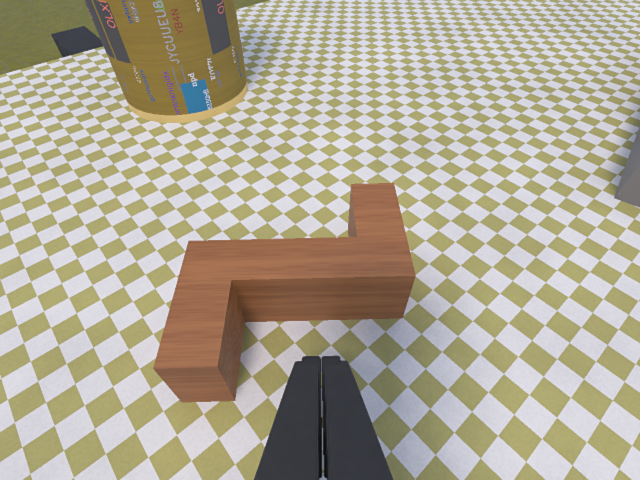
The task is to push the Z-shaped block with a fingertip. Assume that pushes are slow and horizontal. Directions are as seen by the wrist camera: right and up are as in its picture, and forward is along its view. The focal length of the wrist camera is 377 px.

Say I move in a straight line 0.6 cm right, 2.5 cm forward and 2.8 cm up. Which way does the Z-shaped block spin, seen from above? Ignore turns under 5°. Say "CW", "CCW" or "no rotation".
CCW

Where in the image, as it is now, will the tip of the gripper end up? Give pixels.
[337, 265]

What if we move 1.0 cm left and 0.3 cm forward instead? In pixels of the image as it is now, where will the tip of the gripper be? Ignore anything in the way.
[285, 370]

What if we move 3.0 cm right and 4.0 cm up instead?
[428, 227]
